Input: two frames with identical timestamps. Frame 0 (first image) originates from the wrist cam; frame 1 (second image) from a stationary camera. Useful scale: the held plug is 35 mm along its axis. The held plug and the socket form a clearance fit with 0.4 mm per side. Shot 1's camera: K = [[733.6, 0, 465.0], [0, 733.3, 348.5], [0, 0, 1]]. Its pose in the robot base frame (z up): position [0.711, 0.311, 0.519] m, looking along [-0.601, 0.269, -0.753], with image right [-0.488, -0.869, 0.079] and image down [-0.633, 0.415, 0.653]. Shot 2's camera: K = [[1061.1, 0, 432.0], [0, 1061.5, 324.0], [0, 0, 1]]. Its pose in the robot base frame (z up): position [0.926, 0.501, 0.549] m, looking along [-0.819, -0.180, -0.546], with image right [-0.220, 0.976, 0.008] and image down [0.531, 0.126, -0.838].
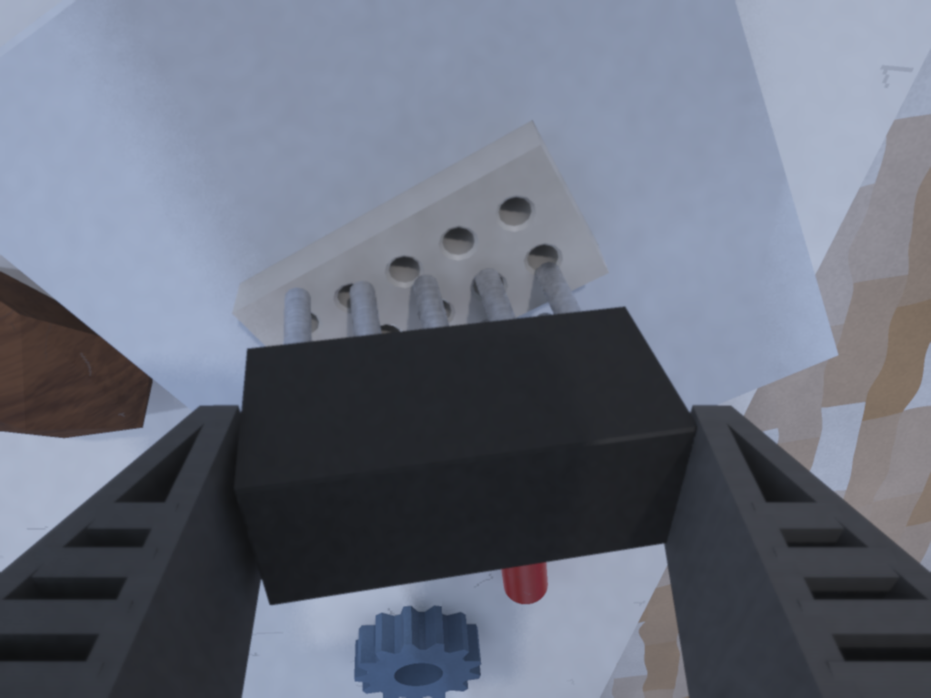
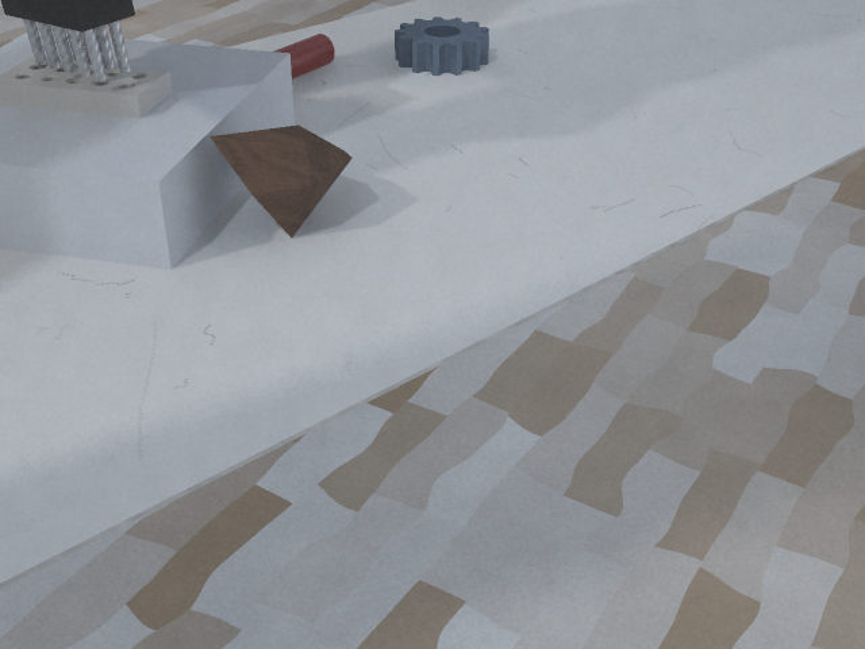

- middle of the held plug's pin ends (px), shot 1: (426, 310)
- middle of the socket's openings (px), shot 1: (421, 293)
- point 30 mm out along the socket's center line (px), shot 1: (430, 470)
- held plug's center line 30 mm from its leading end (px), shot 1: (467, 483)
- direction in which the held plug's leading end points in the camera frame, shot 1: [-0.17, -0.61, 0.77]
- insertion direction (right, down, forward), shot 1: [-0.08, -0.65, 0.75]
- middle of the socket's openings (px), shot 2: (81, 75)
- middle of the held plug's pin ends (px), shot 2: (82, 67)
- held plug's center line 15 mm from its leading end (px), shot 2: (68, 15)
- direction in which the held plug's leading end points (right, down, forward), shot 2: [0.09, 0.85, 0.52]
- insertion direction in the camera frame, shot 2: [-0.01, 0.84, 0.55]
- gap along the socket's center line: 2.1 mm
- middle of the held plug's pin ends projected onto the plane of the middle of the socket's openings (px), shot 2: (84, 74)
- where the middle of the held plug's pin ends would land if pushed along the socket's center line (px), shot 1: (426, 301)
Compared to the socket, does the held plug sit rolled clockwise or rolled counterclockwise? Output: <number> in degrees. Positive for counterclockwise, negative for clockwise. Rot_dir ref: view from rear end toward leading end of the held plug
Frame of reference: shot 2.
-29
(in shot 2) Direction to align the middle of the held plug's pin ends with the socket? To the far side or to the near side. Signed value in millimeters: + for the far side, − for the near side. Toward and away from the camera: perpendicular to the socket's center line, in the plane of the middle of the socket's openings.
-1.2
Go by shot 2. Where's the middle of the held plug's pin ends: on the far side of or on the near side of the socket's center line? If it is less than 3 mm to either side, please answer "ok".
ok
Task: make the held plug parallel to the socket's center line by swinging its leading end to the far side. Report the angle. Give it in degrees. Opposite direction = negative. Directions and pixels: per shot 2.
4
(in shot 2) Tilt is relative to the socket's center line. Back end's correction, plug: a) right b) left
a
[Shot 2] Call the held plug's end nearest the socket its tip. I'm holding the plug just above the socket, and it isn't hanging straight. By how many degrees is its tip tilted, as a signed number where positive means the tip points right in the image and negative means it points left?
5°
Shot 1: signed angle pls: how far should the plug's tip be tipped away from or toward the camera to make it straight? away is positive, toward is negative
-3°
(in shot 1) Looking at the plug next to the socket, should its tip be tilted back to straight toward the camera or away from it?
Its tip should be tilted back toward the camera.
